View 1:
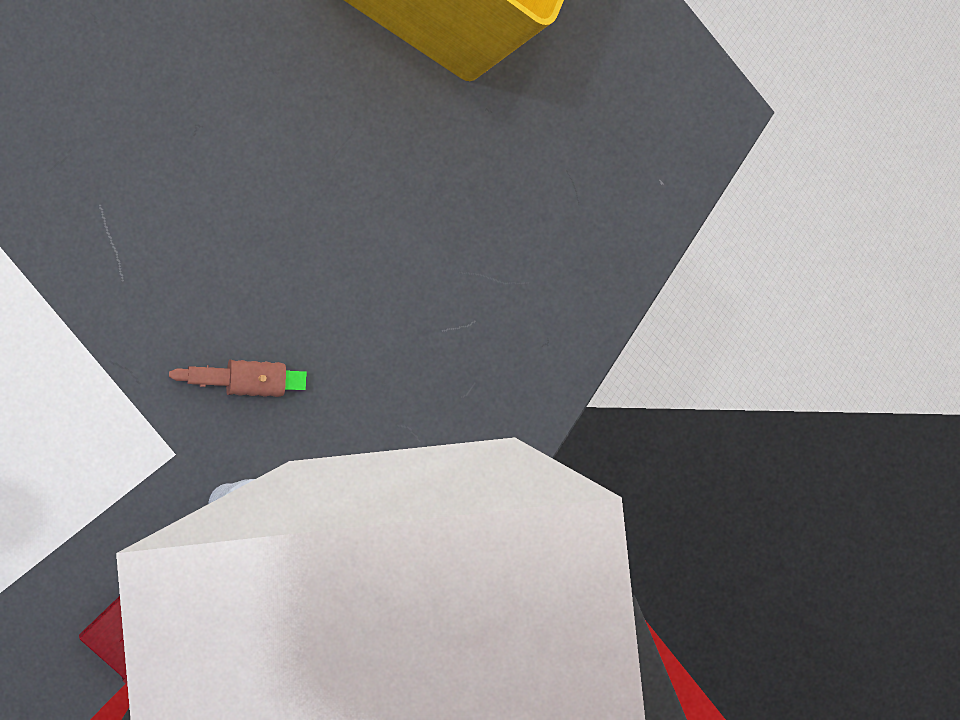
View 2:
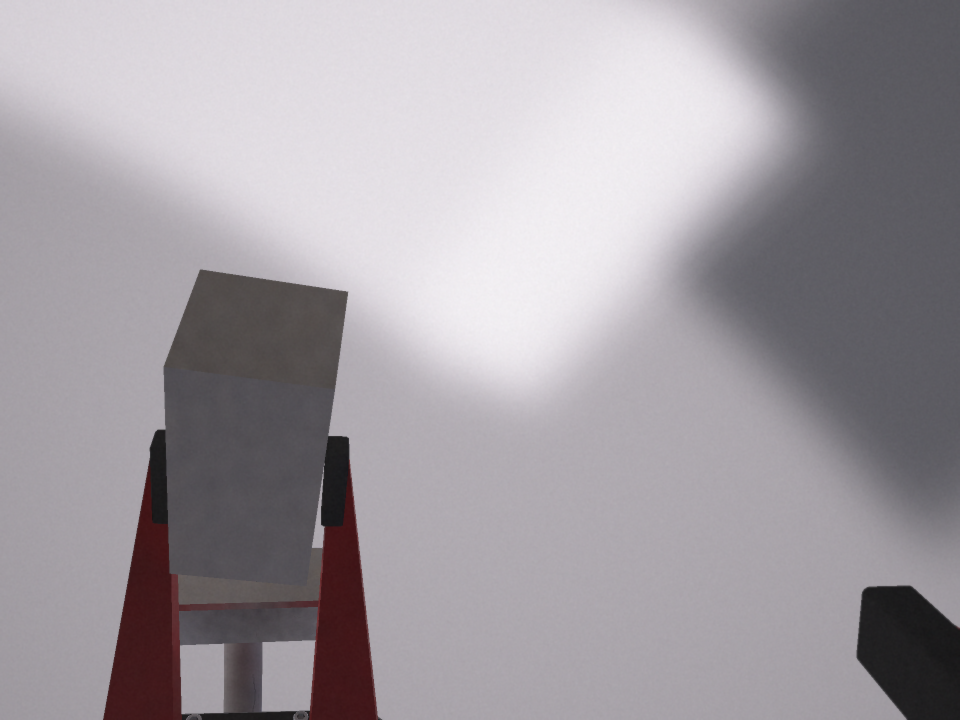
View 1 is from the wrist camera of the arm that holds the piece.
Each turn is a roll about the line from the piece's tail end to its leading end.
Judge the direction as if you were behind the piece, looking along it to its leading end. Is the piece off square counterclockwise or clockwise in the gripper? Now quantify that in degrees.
counterclockwise, 5 degrees
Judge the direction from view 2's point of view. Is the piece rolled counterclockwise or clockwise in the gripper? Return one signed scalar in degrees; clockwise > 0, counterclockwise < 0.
5
